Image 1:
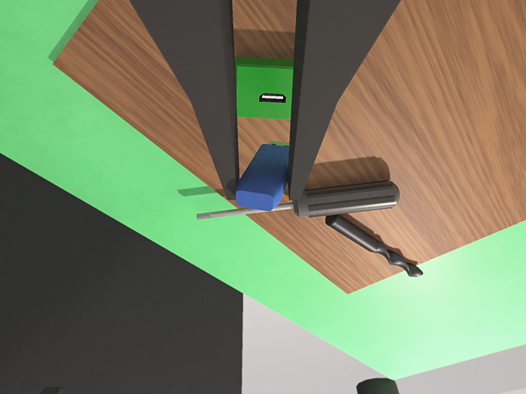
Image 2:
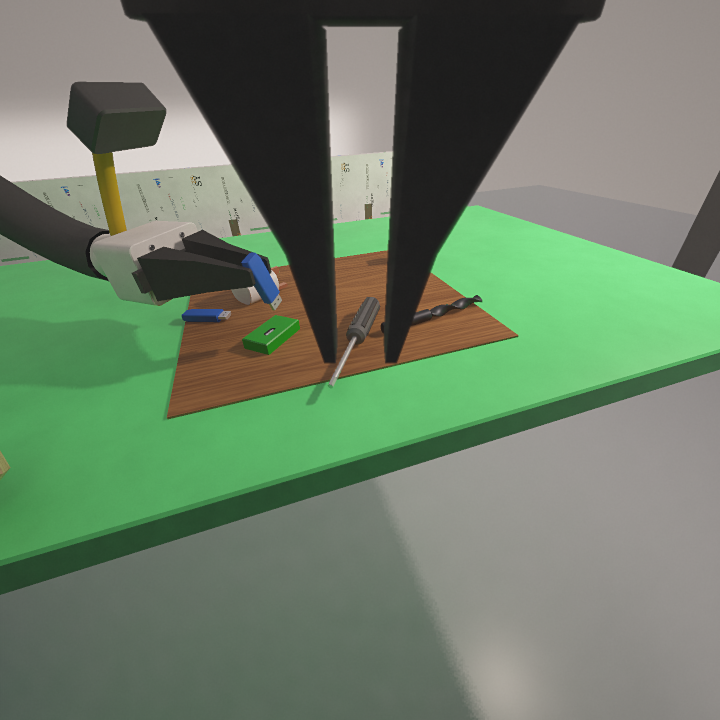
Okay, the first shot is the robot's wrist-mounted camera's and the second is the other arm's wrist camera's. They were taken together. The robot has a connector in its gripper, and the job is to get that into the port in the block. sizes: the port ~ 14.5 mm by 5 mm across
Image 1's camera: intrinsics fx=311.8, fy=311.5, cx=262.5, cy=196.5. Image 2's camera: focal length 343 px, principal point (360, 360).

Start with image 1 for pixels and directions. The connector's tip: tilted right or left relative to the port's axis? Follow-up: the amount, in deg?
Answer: right, 15 degrees
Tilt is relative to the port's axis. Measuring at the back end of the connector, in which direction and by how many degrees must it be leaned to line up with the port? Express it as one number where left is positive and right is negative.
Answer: -15°
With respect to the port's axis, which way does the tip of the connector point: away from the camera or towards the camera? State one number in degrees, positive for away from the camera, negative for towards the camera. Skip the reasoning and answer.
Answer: 11
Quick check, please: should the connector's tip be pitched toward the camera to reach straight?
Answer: Yes
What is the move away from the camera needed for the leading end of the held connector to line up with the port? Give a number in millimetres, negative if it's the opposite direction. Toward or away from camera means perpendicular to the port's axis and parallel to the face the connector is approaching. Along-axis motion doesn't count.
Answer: -12.9
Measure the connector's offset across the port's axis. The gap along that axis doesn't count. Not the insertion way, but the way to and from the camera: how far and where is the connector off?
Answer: 12.9 mm too far from the camera
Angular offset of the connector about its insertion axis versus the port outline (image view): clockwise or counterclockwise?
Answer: counterclockwise
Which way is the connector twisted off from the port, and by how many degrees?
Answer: Counterclockwise, 4°
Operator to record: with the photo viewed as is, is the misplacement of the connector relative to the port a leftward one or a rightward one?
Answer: Rightward
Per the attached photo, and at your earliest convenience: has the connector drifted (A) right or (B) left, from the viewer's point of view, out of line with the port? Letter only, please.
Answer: A
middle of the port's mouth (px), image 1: (272, 97)
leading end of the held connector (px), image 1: (281, 146)
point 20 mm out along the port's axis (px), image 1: (275, 115)
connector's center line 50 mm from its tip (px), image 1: (254, 200)
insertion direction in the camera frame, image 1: [-0.03, -0.67, 0.74]
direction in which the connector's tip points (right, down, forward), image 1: [0.25, -0.53, 0.81]
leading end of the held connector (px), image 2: (276, 305)
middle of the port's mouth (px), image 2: (269, 331)
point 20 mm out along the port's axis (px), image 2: (265, 312)
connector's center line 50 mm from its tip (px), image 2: (248, 258)
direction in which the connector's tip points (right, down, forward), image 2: [0.28, 0.65, 0.71]
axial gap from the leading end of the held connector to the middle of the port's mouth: 28.0 mm
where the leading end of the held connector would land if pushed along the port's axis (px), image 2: (282, 331)
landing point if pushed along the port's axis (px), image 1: (277, 119)
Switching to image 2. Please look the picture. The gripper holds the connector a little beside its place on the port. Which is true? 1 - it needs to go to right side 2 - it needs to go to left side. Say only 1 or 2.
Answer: 2
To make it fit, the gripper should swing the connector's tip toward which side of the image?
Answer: Left
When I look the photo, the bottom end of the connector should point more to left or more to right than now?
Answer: left
